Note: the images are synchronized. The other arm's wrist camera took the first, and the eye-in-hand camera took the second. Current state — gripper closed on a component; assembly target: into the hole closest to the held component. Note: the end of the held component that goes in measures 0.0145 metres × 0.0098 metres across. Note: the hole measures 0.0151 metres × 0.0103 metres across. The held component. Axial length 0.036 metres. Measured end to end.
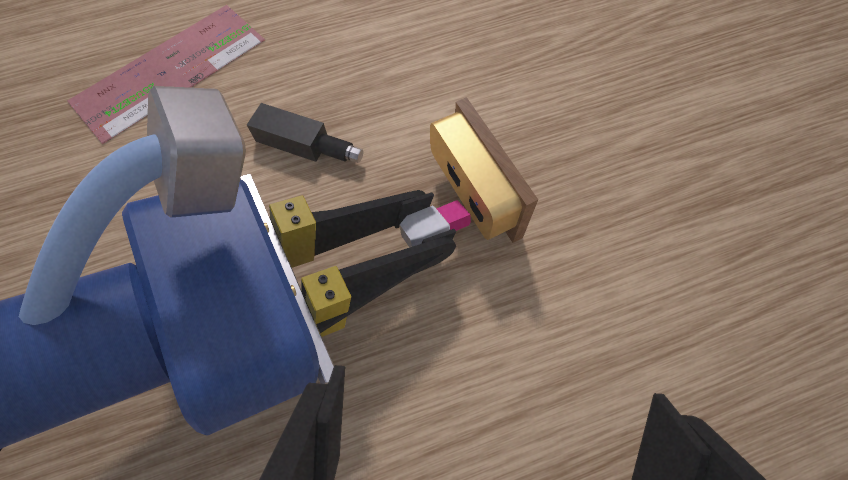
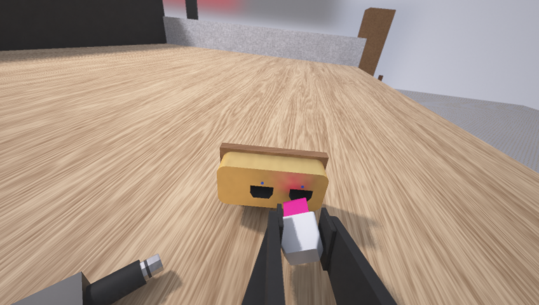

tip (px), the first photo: (464, 213)
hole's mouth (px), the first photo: (475, 210)
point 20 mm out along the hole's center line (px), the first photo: (443, 225)
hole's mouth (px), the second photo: (300, 195)
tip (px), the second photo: (296, 205)
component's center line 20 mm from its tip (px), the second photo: (299, 230)
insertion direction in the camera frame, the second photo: [0.02, -0.51, 0.86]
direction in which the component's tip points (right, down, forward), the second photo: [0.02, -0.42, 0.91]
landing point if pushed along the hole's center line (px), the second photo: (295, 199)
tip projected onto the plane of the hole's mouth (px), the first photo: (472, 209)
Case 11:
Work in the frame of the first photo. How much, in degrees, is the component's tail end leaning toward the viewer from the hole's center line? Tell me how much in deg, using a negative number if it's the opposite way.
5
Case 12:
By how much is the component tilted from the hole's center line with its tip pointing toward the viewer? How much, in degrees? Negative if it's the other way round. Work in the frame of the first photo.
-5
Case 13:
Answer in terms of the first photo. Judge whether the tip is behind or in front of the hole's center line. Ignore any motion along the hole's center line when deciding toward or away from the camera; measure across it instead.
behind
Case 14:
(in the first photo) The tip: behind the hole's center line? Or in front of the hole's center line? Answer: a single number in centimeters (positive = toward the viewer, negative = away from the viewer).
-0.4
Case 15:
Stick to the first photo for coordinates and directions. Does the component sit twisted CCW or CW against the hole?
It sits twisted 21° CCW.
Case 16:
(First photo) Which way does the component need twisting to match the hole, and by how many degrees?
Clockwise, 21°
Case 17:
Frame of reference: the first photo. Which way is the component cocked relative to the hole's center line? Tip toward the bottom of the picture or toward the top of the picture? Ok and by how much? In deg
3° down
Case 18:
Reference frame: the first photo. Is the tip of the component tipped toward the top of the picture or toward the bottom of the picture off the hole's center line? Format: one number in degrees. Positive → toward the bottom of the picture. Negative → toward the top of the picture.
3
